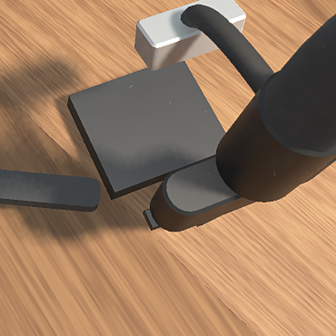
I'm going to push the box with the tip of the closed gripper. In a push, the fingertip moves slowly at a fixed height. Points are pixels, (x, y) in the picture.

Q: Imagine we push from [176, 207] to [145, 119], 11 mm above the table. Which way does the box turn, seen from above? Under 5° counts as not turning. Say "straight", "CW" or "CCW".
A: straight
